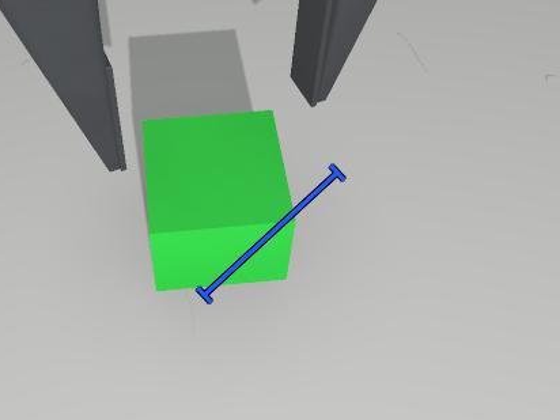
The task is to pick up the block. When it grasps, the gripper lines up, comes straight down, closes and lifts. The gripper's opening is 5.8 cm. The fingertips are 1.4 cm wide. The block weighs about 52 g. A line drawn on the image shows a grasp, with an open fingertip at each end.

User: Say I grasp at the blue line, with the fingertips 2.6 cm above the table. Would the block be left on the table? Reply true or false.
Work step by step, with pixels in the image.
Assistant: Open fingertips: [204, 295] and [337, 172]
Way in: clear.
The fingers overlap it by 0.8 cm from their tips.
They meet a corner or a slope.
That's too steep for friction to hold.
Answer: true
